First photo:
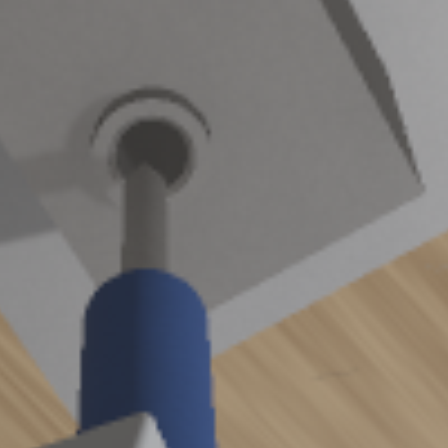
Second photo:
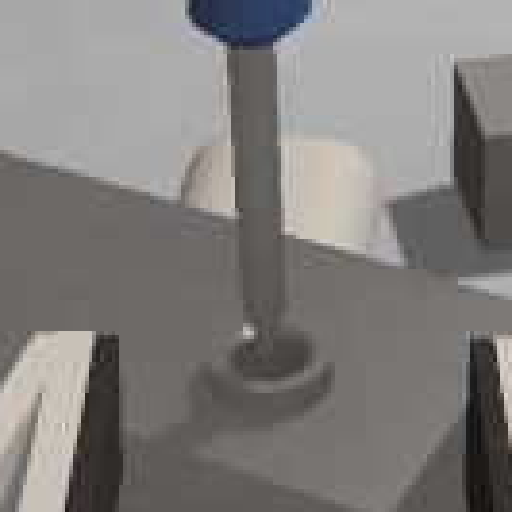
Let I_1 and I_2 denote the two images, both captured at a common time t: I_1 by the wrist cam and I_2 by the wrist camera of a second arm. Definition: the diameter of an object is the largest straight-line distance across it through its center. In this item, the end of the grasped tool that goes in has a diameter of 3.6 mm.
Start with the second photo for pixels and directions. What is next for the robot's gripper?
It's lined up and straight, so guide it straight in.
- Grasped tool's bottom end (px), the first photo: (144, 166)
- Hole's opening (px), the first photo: (151, 158)
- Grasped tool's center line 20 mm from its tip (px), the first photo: (145, 259)
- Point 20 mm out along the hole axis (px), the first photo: (153, 250)
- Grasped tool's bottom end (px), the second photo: (266, 356)
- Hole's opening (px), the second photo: (268, 351)
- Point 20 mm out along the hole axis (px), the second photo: (258, 144)
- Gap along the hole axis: 0.2 mm
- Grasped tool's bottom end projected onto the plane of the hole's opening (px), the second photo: (266, 358)
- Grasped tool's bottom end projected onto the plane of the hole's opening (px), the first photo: (144, 165)
